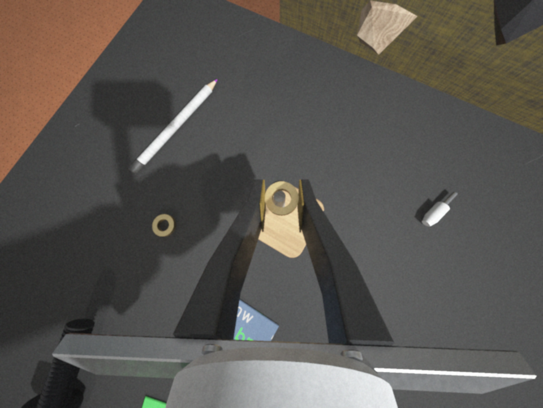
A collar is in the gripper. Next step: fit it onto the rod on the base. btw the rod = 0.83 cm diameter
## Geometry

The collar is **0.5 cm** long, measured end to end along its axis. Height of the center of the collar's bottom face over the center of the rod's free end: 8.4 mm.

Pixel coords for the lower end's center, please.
(281, 199)
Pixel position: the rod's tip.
(279, 196)
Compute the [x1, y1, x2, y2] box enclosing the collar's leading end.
[265, 183, 298, 215]
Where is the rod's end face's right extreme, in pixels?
(285, 196)
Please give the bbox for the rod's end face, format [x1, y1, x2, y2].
[273, 190, 285, 202]
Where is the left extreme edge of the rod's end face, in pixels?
(273, 196)
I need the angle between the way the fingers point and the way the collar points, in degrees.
51.1
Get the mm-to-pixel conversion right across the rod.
1.4
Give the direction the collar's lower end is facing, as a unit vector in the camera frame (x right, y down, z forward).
[0.07, 0.20, 0.98]
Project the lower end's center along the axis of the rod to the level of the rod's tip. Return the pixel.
(281, 201)
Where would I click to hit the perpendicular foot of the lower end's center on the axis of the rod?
(279, 193)
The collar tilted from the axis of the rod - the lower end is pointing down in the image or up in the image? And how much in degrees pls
Can't tell exactly from this view: somewhere between 16.0 deg up and 17.0 deg down. A closer look or another angle would help.
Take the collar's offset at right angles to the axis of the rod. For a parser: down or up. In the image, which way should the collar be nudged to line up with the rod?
up
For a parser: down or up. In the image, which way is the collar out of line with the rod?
down
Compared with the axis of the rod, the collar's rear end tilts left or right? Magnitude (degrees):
Hard to tell from this view: somewhere between 12.0 deg left and 21.0 deg right. A closer look or another angle would help.
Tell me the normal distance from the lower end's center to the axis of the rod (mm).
4.3
